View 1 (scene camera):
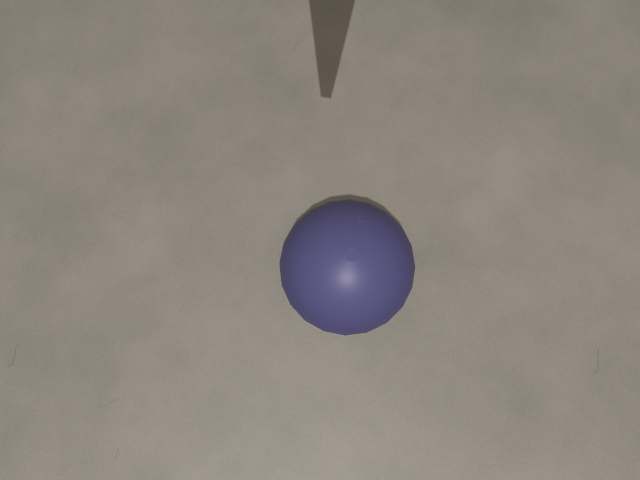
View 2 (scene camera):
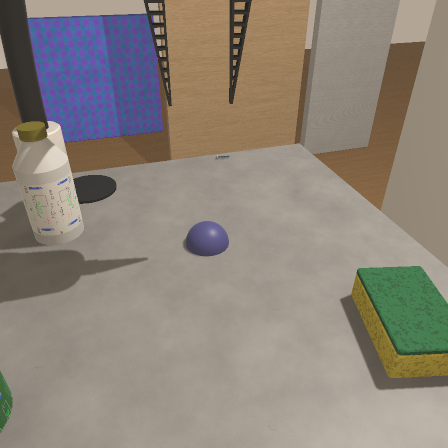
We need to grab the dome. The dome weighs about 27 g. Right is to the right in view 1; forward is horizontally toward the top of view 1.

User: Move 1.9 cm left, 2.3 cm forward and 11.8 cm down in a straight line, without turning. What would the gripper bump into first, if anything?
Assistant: Nothing
